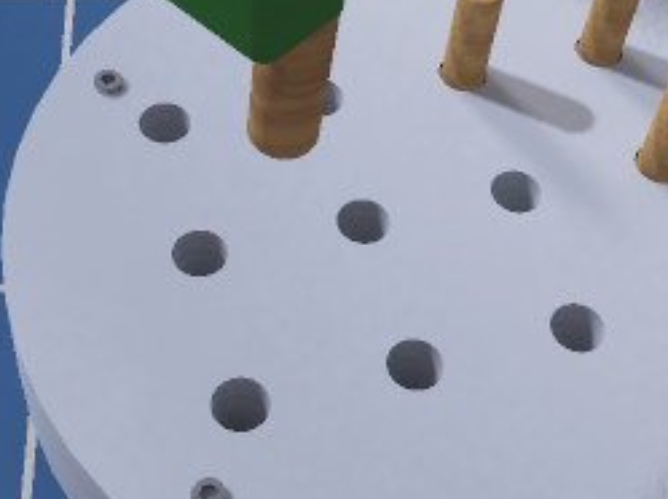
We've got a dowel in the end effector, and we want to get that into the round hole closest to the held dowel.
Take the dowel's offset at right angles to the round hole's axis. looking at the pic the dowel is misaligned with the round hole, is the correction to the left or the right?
to the left
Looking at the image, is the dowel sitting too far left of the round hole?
No
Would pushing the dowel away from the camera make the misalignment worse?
No
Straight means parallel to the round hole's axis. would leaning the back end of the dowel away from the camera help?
yes
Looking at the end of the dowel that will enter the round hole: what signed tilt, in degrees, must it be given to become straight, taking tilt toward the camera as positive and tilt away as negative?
4.3°
